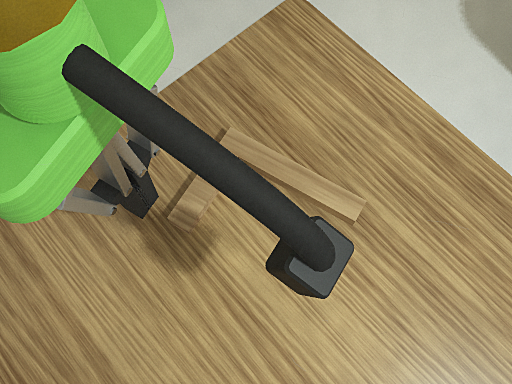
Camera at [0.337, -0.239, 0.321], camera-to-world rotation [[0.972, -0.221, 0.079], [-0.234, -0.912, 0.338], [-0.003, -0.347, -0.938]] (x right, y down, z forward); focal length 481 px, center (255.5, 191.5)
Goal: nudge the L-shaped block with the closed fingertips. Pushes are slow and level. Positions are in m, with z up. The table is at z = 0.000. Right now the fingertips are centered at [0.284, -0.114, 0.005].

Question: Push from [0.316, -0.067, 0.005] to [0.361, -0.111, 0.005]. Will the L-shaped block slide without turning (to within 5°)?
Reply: Yes
